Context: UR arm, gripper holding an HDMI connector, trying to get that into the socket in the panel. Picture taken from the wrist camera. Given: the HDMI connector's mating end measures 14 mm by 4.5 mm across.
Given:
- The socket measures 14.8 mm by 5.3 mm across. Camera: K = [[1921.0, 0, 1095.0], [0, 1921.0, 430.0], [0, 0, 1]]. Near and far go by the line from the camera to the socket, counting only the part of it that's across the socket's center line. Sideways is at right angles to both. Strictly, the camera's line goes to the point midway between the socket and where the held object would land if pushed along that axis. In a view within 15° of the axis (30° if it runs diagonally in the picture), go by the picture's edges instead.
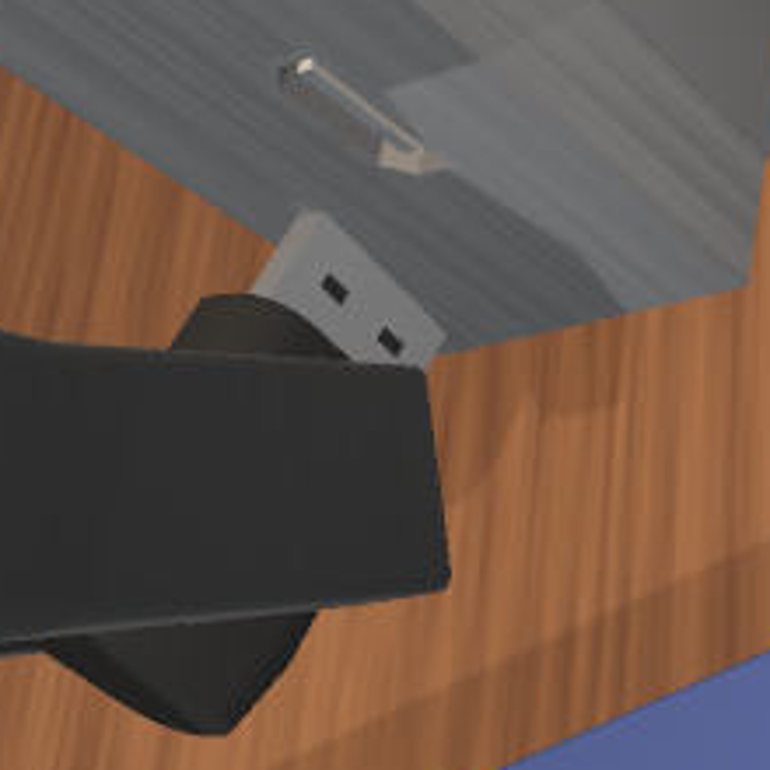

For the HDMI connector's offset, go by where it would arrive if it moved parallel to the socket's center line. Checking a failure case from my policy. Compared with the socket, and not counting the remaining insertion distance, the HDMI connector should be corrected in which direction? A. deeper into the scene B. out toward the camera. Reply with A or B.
B
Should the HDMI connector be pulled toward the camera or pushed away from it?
pulled
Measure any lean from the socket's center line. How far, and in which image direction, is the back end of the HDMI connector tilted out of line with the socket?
14° to the left
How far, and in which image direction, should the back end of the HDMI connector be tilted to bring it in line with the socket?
14° to the right
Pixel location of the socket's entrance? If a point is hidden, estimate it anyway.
(356, 121)
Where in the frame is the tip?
(368, 274)
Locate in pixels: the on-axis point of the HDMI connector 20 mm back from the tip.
(237, 491)
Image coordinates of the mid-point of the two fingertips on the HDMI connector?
(282, 506)
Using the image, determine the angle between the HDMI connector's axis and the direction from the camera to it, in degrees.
62°
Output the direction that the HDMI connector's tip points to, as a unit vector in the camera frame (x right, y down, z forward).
[0.25, -0.80, 0.54]
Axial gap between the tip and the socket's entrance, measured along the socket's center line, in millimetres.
11.3 mm
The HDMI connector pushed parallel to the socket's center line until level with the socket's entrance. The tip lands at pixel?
(397, 150)
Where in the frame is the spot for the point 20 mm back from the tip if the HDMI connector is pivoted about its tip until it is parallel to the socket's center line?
(309, 515)
